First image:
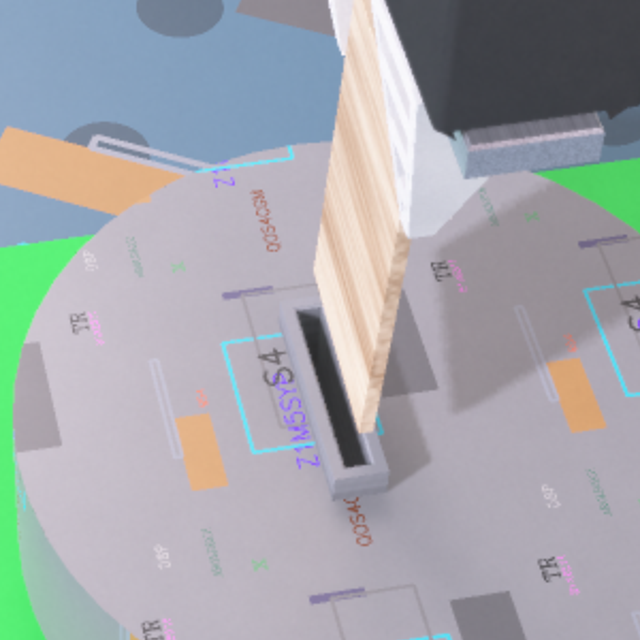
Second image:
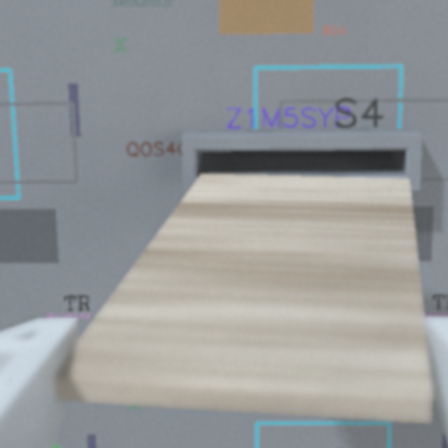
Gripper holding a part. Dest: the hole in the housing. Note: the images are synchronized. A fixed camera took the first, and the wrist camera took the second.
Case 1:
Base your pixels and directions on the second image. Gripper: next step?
Swing the part's back end 7.5° to the right, pivoting on its tip. Shift the part 1.1 mm toward the top of the picture. Then guide it straight in.
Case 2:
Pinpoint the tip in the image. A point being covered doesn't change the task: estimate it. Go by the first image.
(342, 350)
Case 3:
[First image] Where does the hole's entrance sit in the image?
(333, 383)
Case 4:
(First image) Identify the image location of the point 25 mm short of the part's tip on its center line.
(356, 270)
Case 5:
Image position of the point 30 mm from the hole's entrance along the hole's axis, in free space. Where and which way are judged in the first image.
(344, 272)
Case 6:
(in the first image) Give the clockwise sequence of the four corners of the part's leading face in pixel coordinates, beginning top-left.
(313, 271), (327, 269), (372, 432), (358, 434)
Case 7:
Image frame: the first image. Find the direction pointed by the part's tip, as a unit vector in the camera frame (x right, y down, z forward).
[-0.02, 0.56, 0.83]
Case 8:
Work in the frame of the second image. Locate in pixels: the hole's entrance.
(301, 164)
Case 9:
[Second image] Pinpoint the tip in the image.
(303, 183)
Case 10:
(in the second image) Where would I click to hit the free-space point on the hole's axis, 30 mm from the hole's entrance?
(312, 212)
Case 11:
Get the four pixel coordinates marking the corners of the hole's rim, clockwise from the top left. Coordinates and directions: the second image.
(196, 151), (407, 150), (406, 176), (196, 178)
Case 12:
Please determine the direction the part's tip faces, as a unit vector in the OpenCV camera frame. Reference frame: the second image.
[0.15, -0.25, 0.96]
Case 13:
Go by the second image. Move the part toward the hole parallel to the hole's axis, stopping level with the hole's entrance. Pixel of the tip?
(300, 170)
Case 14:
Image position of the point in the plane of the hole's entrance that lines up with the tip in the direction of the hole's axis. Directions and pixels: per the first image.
(339, 383)
